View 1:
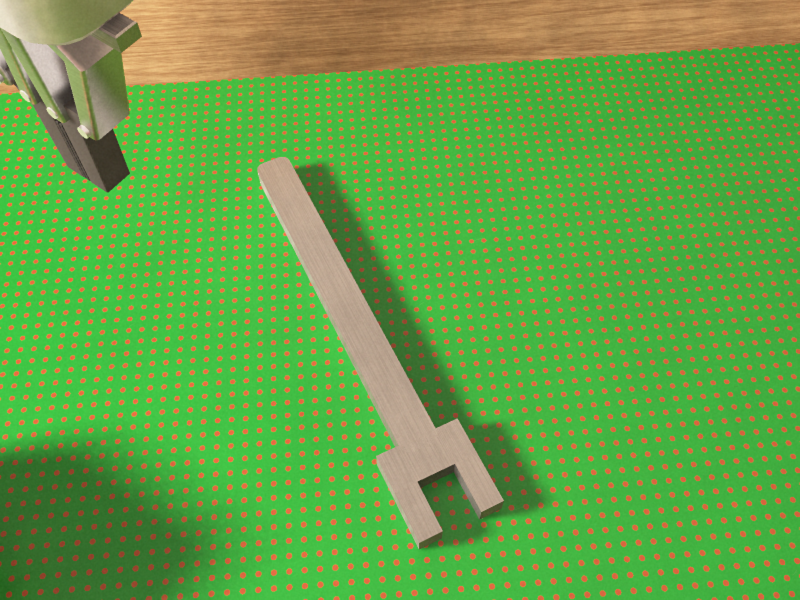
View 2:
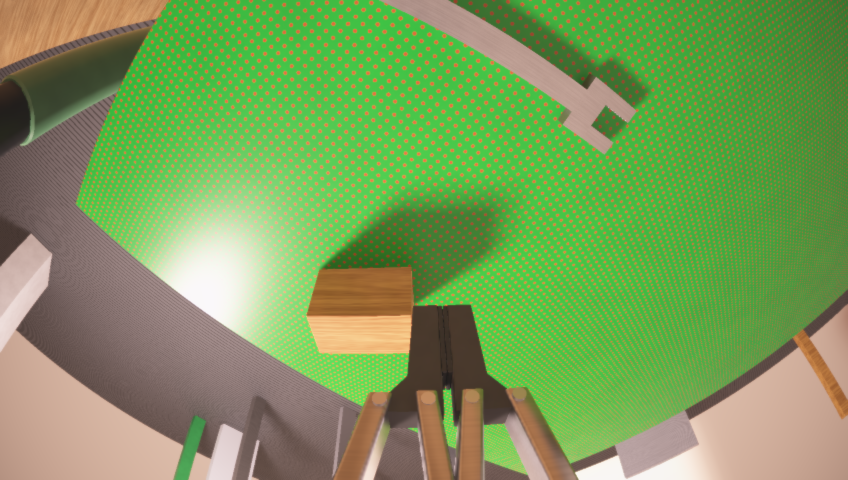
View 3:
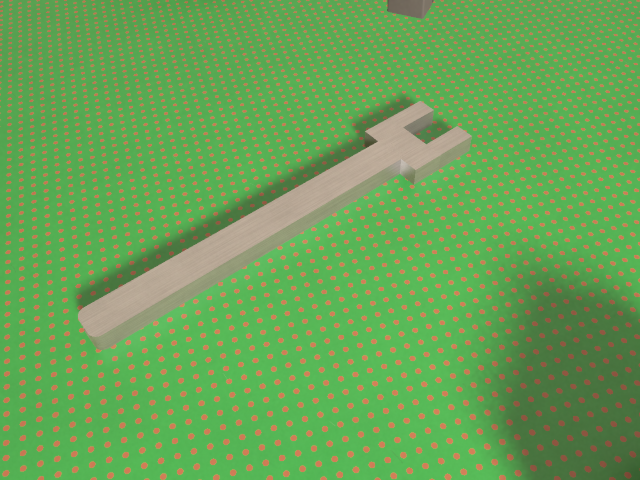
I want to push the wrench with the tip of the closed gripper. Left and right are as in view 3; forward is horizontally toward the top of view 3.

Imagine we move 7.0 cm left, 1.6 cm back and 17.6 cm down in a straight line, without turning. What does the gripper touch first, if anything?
Nothing
